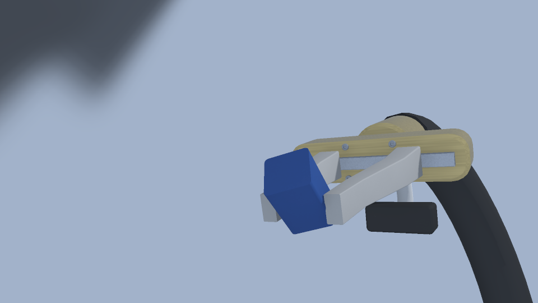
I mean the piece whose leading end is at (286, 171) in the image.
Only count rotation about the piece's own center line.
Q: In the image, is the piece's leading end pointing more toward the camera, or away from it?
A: Toward
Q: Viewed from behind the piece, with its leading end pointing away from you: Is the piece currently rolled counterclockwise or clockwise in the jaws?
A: Clockwise
